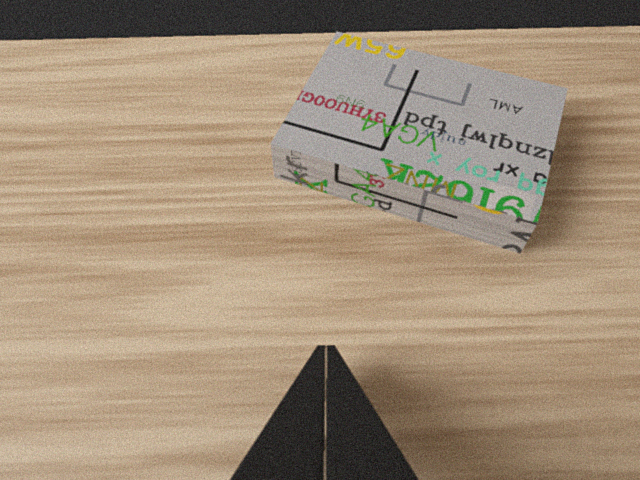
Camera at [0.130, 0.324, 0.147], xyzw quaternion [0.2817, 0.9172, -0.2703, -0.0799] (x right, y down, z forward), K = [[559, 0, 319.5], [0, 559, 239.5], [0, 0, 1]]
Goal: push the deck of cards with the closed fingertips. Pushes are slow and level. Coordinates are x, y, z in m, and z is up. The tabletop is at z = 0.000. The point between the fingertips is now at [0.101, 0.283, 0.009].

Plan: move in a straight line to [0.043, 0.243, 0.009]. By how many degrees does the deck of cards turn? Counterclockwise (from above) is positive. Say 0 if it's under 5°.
0

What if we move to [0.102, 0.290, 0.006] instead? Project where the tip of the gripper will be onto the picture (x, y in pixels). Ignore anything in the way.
[342, 395]

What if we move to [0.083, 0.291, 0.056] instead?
[431, 262]

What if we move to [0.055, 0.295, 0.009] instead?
[493, 311]

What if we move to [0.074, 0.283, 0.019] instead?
[413, 295]
